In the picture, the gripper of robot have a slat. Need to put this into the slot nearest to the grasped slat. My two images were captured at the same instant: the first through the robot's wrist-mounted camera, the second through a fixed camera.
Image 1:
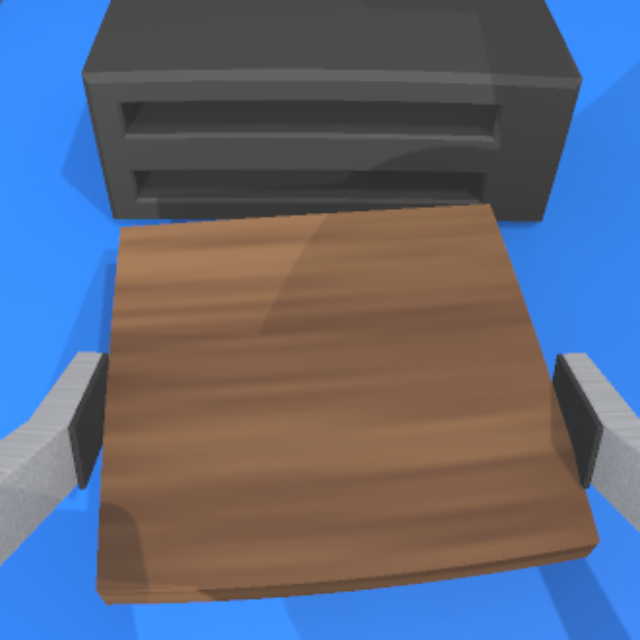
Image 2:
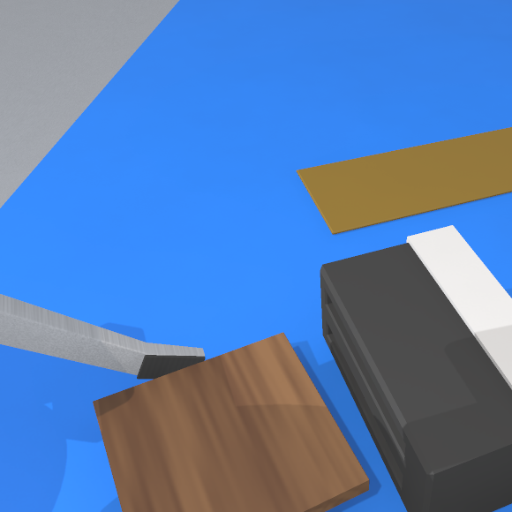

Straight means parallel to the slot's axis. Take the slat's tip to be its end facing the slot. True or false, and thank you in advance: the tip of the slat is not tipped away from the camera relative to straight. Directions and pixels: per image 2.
False
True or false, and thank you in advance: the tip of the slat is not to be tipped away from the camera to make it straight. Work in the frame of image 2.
True
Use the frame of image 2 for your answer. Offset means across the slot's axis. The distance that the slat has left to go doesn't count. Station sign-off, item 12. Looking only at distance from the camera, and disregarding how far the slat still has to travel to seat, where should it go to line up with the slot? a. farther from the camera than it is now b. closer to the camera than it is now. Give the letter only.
a
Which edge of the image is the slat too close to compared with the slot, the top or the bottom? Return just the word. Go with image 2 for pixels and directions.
top
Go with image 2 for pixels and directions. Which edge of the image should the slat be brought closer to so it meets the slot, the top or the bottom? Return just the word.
bottom
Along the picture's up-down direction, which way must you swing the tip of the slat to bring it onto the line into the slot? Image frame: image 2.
Downward
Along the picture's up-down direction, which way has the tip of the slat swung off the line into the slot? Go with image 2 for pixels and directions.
Upward
